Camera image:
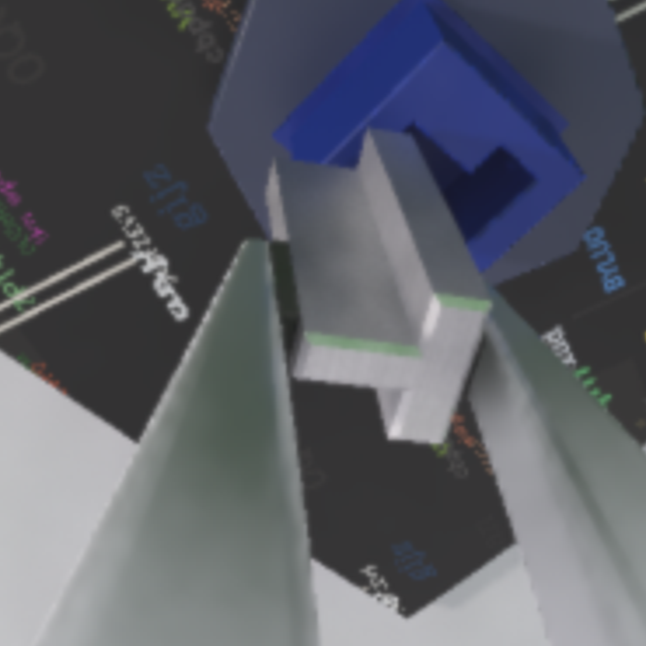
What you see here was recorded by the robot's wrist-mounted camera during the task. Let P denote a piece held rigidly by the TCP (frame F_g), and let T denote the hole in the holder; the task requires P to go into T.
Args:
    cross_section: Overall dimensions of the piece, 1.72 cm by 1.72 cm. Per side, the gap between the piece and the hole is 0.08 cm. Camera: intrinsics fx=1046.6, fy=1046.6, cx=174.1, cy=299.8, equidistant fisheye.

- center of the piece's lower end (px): (333, 182)
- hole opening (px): (443, 184)
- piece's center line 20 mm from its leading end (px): (353, 254)
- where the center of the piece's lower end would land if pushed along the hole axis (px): (331, 169)
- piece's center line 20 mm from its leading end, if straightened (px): (343, 255)
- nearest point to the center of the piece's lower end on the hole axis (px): (448, 197)

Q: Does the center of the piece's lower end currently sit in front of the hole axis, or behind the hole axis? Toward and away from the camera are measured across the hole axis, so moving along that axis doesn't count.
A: in front

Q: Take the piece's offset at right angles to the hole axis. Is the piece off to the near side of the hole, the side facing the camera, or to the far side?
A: near

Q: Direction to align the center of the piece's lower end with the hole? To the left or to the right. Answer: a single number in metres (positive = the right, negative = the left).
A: 0.014

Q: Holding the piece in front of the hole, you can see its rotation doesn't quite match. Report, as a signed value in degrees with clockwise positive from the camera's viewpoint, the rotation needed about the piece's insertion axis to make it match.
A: +31.0 degrees

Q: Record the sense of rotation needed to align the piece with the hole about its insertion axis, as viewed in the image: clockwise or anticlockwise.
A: clockwise
